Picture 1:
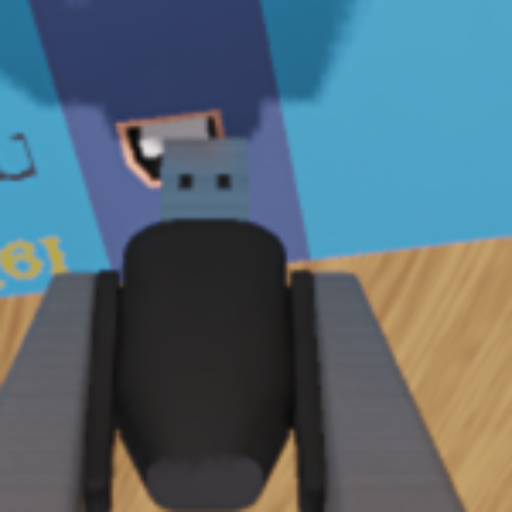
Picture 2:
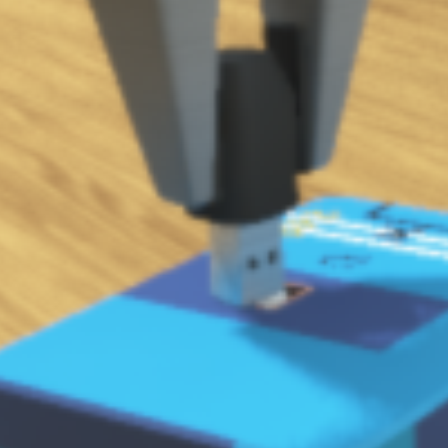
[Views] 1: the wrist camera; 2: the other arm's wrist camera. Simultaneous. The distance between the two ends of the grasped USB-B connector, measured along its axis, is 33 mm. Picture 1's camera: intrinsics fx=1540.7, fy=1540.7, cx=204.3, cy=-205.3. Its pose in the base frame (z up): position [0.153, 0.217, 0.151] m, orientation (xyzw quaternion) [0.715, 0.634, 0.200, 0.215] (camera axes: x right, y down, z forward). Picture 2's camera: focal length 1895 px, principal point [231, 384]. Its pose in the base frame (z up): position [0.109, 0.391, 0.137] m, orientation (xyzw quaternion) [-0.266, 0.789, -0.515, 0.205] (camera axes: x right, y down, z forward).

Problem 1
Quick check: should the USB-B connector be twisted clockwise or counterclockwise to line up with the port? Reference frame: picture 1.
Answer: counterclockwise
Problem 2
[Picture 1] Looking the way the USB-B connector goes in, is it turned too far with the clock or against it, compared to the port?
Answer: With it
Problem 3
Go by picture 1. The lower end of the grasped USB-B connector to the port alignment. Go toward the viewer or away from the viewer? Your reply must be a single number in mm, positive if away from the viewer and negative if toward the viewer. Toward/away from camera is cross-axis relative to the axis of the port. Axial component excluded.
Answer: -1.5
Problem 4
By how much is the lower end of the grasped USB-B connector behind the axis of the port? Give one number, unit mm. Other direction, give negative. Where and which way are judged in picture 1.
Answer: +1.5
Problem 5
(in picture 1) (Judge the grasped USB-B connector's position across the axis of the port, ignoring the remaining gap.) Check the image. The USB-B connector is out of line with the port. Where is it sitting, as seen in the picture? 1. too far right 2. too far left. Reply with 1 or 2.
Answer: 1
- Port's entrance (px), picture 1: [175, 150]
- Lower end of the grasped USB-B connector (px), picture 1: [204, 162]
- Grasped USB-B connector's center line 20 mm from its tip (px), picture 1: [204, 342]
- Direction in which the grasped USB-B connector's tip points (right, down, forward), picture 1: [0.00, -0.56, 0.83]
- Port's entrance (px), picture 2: [266, 293]
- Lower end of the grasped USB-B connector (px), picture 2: [244, 294]
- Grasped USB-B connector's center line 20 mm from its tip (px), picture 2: [238, 151]
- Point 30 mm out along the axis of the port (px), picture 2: [257, 76]
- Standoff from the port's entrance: 0.2 mm
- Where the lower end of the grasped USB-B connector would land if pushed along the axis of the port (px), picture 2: [245, 296]
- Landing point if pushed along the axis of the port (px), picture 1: [204, 160]
